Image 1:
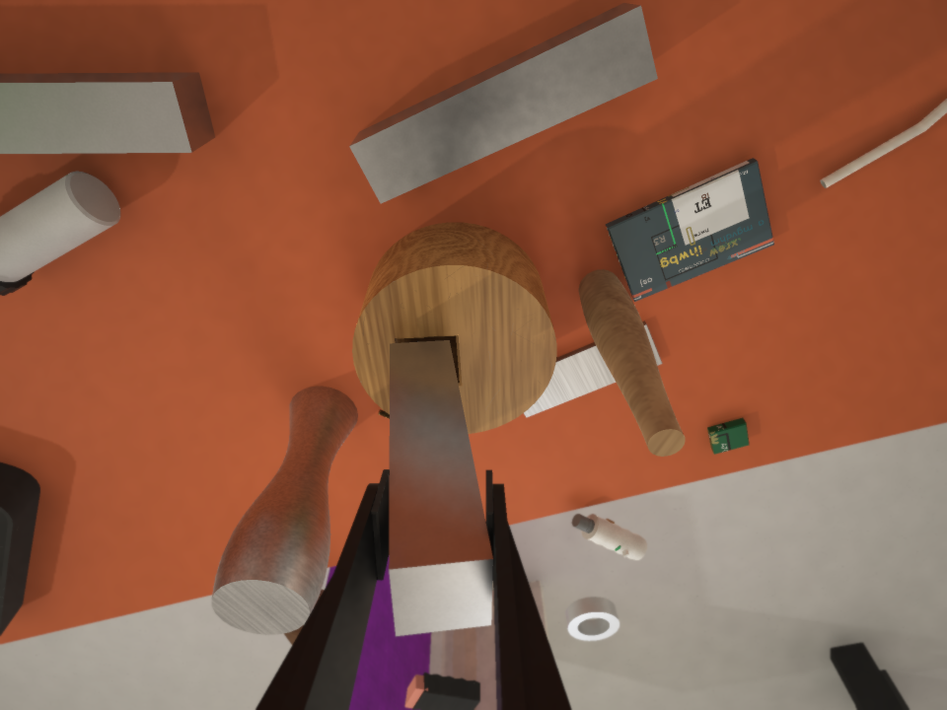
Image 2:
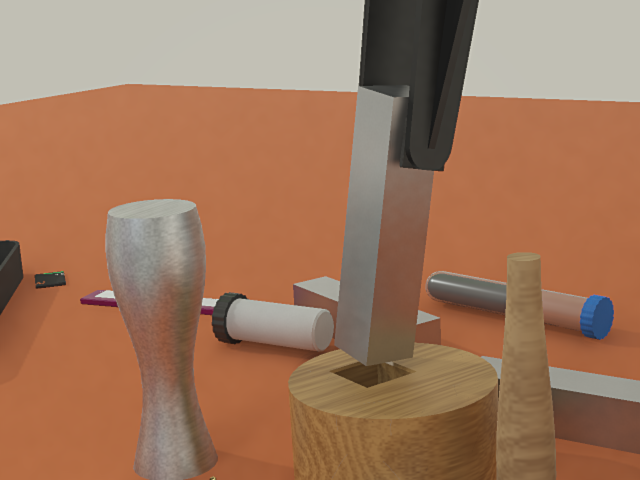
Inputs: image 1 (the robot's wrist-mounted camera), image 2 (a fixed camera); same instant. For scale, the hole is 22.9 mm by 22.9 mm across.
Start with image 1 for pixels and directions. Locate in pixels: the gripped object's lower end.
(421, 367)
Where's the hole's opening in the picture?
(429, 362)
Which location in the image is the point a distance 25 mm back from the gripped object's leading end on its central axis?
(424, 403)
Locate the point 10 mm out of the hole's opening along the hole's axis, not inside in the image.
(427, 377)
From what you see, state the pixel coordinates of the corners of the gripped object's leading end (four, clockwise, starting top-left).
(389, 343), (449, 340), (450, 390), (393, 393)
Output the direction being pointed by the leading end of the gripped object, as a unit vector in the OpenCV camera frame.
[-0.13, -0.48, 0.87]
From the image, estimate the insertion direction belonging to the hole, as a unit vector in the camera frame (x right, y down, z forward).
[-0.01, -0.56, 0.83]
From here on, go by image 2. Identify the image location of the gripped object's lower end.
(373, 351)
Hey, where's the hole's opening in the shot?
(372, 371)
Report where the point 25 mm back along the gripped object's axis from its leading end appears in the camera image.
(379, 292)
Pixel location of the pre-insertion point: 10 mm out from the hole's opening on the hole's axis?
(371, 347)
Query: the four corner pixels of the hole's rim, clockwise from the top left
(332, 371), (376, 357), (413, 371), (367, 386)
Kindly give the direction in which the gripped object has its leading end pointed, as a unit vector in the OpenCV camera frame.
[-0.08, 0.95, 0.29]
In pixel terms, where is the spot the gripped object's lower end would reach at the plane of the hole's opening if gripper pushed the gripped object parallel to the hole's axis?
(374, 367)
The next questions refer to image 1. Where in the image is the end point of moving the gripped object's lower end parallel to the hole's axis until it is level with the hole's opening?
(422, 357)
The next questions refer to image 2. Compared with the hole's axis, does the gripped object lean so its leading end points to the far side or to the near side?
far side
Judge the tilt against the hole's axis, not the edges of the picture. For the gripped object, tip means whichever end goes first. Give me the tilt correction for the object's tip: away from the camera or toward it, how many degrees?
Toward the camera, 2.5°
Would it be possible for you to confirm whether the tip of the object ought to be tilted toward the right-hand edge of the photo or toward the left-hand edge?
It ought to be tilted toward the right-hand edge.
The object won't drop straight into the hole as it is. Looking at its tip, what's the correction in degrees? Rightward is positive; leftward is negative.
+7.9°
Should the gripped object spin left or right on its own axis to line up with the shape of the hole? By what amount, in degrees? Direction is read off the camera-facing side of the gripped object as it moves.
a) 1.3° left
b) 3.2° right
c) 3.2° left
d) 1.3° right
b
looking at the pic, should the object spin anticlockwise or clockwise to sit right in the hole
anticlockwise
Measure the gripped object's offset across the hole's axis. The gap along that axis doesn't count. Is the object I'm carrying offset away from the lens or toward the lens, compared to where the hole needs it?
It's offset away from the lens.
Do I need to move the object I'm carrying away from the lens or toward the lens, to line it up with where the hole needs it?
I need to move it toward the lens.
